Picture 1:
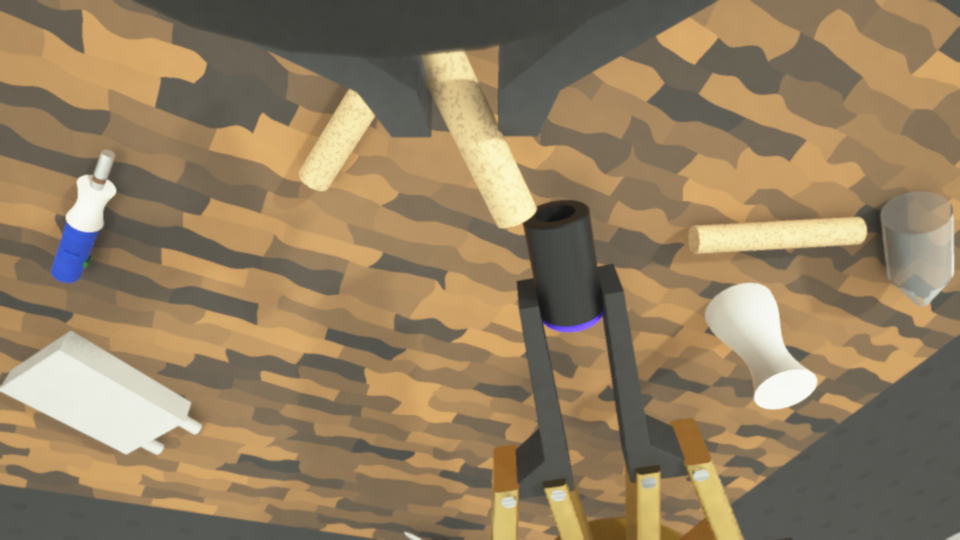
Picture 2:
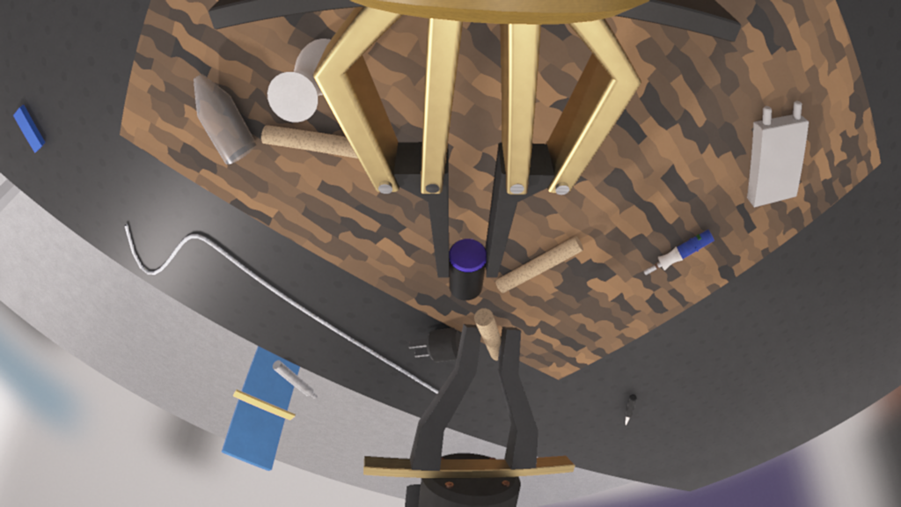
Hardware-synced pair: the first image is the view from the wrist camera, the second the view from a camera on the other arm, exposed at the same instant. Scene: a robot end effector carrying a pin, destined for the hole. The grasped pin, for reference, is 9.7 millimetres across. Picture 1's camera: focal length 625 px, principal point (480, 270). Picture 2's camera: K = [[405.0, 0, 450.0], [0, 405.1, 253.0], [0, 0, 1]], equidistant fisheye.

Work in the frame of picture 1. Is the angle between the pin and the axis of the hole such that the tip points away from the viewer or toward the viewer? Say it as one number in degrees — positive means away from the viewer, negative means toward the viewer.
0
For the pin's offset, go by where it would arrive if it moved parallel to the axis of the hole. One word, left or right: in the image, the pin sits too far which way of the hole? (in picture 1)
left
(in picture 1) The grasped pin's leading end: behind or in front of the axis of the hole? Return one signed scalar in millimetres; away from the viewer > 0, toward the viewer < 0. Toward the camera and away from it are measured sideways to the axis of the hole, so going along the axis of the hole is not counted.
-14.1
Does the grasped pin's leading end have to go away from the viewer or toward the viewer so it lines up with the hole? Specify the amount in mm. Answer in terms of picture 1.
away, 14.1 mm
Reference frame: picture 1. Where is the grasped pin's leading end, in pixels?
(516, 216)
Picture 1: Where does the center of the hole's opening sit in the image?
(555, 213)
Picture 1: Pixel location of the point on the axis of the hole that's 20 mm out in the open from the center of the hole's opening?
(542, 135)
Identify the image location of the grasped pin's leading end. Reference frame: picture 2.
(483, 317)
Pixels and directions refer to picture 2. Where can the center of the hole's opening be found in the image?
(465, 285)
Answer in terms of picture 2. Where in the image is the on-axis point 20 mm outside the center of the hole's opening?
(464, 303)
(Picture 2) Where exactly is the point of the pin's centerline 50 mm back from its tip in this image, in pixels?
(496, 348)
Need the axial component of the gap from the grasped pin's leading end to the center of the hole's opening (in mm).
7.1 mm
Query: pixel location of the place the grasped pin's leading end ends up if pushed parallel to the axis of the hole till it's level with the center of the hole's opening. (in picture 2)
(484, 311)
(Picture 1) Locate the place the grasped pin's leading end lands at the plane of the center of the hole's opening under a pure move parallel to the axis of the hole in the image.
(522, 244)
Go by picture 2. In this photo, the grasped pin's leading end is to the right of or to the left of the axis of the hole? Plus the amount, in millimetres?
right, 10.8 mm
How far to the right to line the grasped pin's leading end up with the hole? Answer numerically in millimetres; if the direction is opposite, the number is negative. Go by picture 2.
-10.8
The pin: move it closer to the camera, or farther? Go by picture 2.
Farther
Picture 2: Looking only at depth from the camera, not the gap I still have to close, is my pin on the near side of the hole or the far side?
It's on the near side.
